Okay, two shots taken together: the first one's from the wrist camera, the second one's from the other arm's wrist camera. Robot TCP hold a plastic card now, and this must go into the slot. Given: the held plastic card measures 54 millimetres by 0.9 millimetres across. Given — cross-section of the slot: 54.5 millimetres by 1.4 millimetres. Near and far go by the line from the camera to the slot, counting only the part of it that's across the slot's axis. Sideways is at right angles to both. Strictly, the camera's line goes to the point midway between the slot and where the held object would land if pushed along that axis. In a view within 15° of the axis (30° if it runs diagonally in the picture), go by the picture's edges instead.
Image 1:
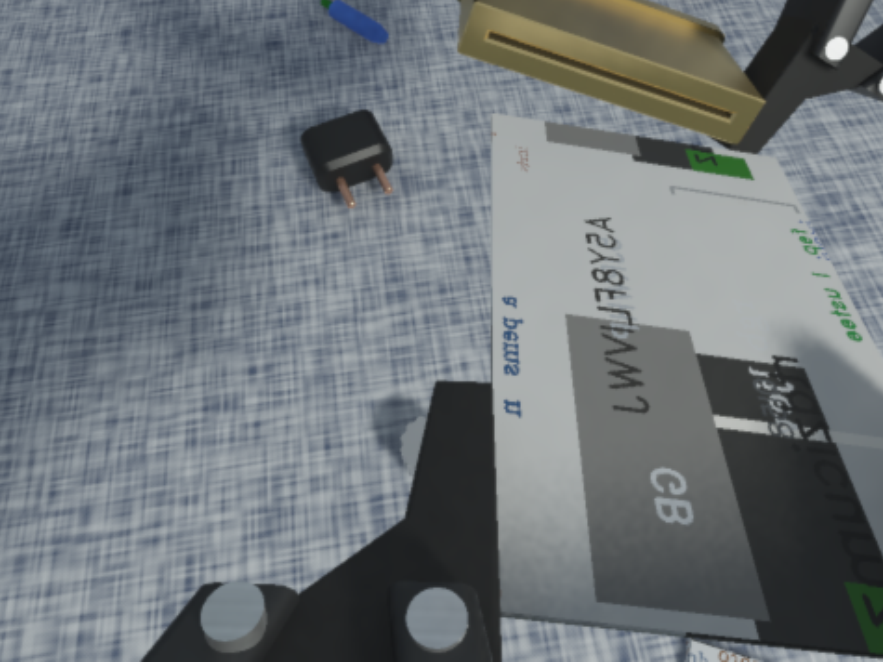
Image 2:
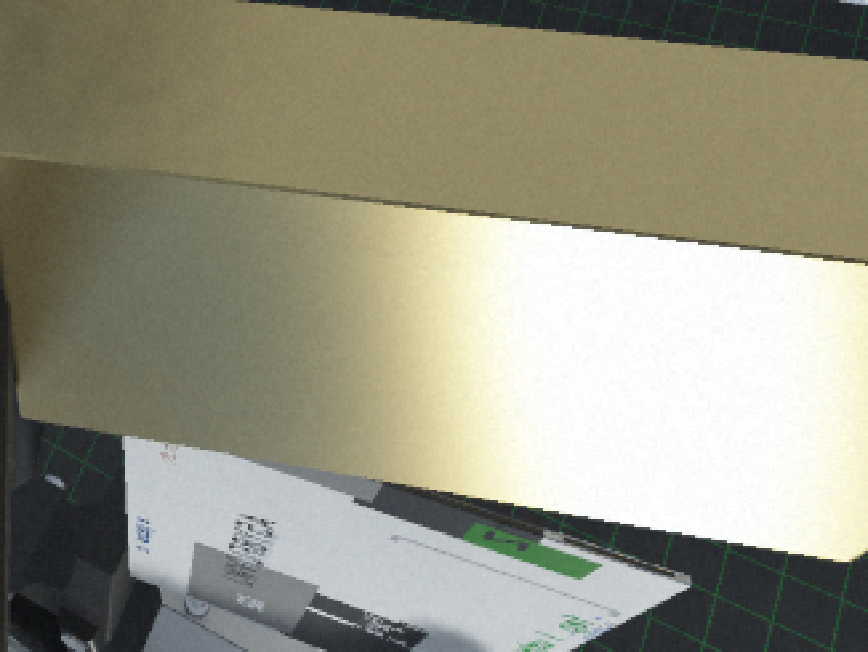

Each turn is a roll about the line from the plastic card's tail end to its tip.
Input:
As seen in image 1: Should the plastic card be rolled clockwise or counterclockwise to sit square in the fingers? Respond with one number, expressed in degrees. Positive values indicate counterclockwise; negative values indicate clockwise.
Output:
8

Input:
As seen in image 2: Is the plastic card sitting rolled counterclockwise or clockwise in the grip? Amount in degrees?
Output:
counterclockwise, 8°
